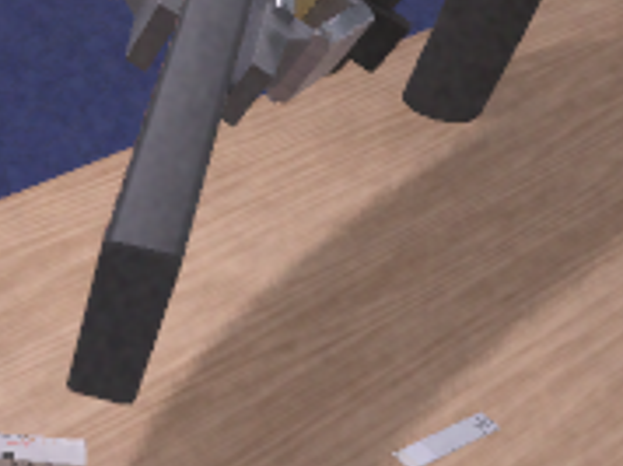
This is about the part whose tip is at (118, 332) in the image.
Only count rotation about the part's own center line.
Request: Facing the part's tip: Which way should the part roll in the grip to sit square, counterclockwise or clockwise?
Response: clockwise

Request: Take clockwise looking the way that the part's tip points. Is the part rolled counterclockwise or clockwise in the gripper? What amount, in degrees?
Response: clockwise, 19.9 degrees

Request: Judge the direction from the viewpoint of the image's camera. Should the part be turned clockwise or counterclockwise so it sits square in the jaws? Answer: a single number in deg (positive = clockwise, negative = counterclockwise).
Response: 19.9

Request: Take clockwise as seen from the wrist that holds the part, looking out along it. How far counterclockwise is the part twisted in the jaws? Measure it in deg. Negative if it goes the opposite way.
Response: -19.9
